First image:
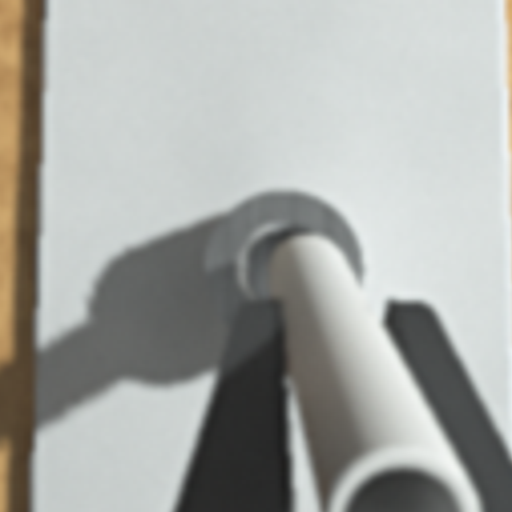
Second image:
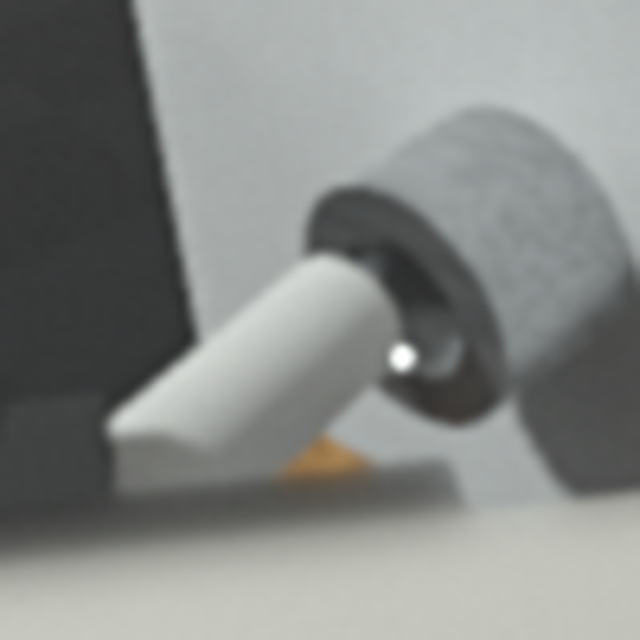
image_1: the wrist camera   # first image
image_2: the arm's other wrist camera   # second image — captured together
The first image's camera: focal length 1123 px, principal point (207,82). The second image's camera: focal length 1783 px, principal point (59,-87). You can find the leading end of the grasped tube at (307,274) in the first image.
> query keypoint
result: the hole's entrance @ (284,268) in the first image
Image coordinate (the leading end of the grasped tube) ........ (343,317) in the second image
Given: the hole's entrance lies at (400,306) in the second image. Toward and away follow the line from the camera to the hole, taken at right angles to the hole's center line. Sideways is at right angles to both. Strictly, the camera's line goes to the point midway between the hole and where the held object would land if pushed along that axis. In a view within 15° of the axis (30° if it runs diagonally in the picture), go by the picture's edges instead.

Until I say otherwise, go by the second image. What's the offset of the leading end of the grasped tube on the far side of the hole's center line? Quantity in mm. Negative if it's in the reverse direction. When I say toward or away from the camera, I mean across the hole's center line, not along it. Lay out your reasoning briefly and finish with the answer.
Leading end at (343,317), hole at (400,306)
Gap along the axis ≈ 6.3 mm
Pushed straight in, it lands at (401,277)
Its miss has a component of 17.7 px to the near side
Scale that way ≈ 7.64 px/mm
Offset = 17.7 / 7.64 = 2.3 mm
Answer: -2.3

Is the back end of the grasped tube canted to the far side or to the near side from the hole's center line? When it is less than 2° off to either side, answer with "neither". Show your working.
If it were straight, the grasped tube would be seen about 57° from end-on
It's seen about 45° from end-on
Its back end leans 57 - 45 = 12° to the near side, so its leading end points to the far side
Answer: near side

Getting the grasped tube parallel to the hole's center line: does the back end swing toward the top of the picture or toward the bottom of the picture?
up
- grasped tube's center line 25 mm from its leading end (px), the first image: (329,333)
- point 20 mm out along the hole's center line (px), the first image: (283,272)
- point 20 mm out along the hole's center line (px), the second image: (208,441)
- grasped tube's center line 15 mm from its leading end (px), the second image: (224,423)
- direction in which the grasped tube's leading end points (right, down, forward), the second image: [0.64, -0.32, 0.70]
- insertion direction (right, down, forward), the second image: [0.77, -0.35, 0.53]
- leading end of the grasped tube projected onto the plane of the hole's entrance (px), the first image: (306,273)
